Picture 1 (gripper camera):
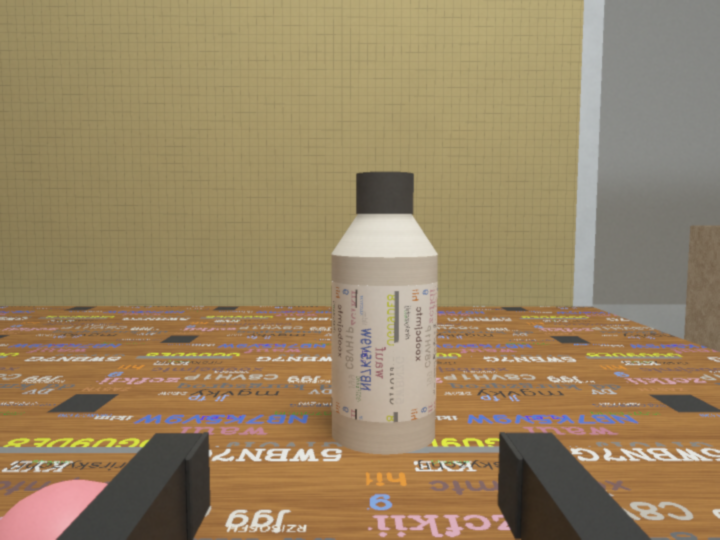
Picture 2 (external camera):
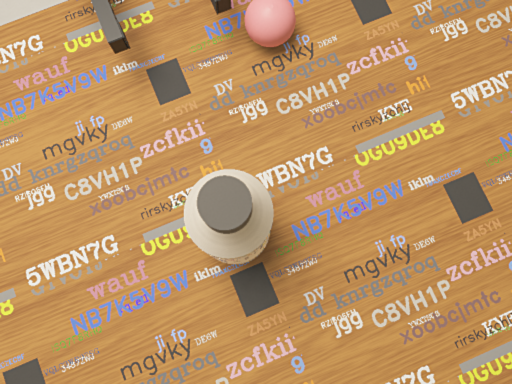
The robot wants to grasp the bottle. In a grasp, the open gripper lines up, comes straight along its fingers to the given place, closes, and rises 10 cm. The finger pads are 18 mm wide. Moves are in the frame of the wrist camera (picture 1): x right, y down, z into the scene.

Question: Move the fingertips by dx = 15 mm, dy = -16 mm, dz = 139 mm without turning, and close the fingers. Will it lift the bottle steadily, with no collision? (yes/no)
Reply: yes

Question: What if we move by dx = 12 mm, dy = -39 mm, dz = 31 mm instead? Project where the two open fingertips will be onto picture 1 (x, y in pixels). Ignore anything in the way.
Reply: (281, 294) and (513, 295)

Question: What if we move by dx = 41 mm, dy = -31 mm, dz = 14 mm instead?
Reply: (384, 330) and (643, 330)

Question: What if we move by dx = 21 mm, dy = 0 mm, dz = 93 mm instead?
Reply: (325, 385) and (491, 385)

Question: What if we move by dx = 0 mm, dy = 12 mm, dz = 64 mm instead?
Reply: (260, 438) and (452, 438)
